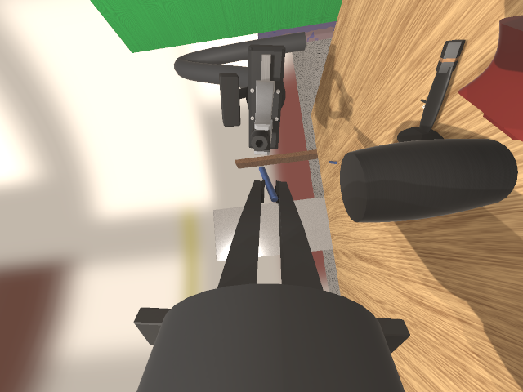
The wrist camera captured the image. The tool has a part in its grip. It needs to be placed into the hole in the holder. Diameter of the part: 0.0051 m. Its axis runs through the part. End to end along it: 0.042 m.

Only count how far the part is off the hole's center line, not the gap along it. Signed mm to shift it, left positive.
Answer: 4 mm
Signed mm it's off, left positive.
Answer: -4 mm
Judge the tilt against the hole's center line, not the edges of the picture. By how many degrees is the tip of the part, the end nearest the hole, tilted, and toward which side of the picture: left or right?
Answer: 14° to the left
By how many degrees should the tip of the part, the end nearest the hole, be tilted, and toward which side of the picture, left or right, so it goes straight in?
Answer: 14° to the right
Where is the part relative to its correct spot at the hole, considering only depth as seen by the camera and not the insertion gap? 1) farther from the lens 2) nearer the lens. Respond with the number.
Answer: 1
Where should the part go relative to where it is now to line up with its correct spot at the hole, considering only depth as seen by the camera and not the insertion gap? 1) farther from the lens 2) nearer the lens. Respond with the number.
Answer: 2
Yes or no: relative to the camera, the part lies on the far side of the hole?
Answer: Yes
